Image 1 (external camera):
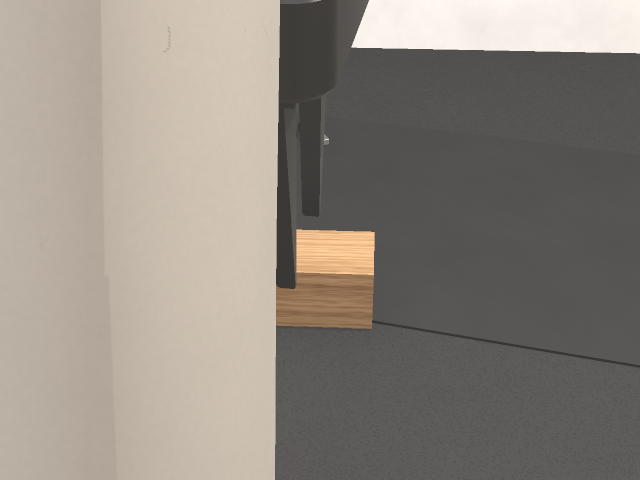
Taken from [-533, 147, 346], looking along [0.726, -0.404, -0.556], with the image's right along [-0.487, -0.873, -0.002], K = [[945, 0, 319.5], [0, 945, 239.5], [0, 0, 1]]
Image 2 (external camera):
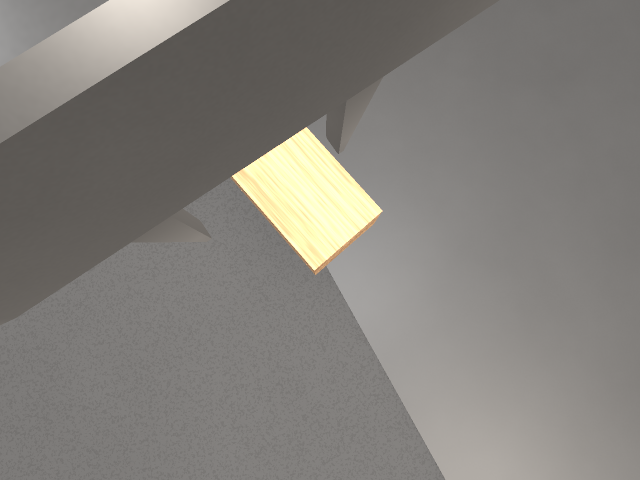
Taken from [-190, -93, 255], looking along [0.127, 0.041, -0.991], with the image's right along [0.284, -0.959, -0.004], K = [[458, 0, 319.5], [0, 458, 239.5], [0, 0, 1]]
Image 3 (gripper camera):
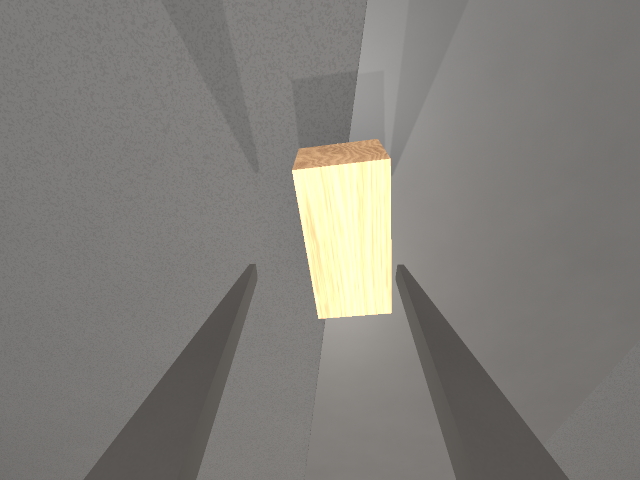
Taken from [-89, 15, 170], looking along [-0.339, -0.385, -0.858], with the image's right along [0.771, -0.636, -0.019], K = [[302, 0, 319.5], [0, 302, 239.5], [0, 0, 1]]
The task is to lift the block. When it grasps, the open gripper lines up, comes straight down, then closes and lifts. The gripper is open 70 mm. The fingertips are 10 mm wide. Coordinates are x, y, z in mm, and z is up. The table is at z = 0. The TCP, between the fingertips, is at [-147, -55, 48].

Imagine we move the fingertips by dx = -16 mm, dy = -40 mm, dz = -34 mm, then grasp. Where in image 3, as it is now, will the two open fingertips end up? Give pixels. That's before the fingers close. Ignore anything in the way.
[293, 289] and [398, 290]

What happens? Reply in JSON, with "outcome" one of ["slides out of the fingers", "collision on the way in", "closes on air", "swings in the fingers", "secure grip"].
{"outcome": "secure grip"}

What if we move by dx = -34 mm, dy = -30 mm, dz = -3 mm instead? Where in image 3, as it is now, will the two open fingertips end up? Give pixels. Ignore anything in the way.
[253, 328] and [372, 329]

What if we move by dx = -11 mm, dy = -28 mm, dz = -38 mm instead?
[287, 270] and [393, 270]
